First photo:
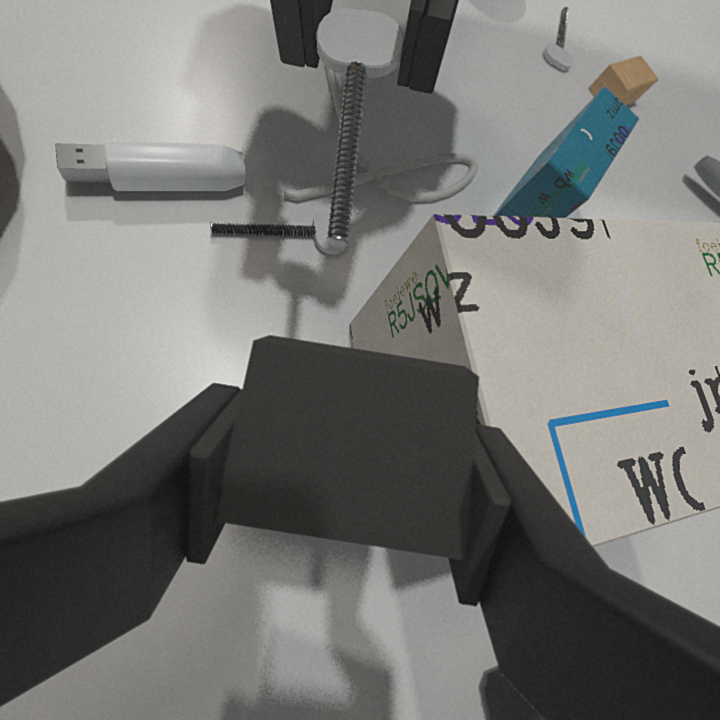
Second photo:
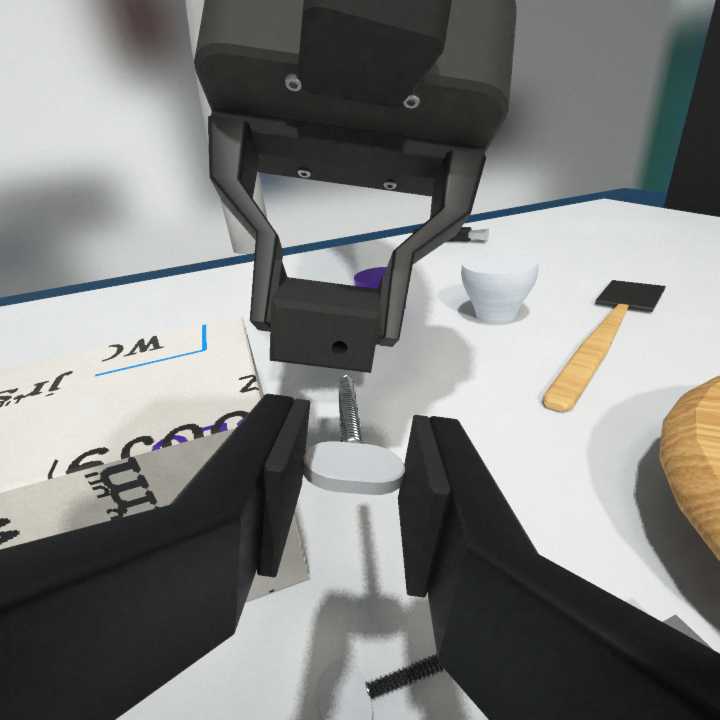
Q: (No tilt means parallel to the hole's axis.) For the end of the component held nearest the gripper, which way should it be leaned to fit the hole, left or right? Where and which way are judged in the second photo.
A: left
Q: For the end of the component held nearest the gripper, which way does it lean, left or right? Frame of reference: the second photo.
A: right
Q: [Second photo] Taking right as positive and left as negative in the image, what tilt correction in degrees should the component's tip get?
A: 3°
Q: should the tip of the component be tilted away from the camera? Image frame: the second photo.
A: no
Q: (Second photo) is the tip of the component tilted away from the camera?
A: yes
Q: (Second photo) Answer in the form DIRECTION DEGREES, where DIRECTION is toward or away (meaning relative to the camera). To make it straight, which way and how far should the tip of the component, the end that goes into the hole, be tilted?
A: toward 9
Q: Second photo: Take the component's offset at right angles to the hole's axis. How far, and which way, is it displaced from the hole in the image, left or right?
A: 3 mm right
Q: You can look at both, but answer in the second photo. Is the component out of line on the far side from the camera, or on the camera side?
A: On the camera side, 1 mm.
